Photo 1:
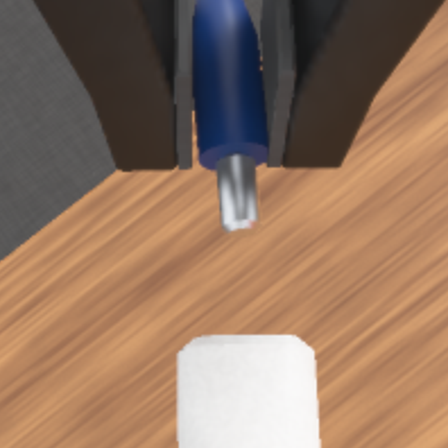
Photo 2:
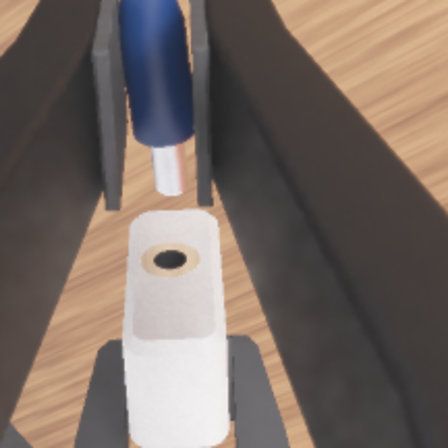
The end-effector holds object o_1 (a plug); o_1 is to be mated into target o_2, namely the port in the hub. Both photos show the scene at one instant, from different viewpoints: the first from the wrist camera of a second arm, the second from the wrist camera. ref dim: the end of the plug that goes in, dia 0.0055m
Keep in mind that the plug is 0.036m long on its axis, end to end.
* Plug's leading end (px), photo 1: [242, 232]
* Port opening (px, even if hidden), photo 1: [235, 382]
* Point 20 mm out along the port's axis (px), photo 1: [230, 245]
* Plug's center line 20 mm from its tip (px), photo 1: [228, 98]
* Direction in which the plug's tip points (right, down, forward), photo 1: [0.08, 0.94, -0.32]
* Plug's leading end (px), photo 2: [173, 188]
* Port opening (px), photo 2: [170, 259]
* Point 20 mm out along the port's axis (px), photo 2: [164, 158]
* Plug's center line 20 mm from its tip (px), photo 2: [158, 78]
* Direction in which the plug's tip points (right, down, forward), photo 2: [0.11, 0.88, 0.46]
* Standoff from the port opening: 18.7 mm
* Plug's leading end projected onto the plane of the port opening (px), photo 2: [178, 285]
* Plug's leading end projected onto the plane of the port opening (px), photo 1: [247, 367]
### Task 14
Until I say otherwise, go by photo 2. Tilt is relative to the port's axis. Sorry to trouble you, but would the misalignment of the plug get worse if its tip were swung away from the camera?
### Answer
Yes
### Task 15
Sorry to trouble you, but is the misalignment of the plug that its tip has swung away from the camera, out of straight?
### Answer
Yes
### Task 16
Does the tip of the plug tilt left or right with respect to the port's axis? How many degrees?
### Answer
Right, 4°
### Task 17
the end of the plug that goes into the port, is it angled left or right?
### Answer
right
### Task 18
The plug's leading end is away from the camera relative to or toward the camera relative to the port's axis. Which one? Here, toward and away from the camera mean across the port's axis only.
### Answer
Toward
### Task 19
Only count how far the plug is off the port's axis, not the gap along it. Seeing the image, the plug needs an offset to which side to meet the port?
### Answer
The left
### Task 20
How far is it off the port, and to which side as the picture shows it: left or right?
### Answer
1.1 mm to the right
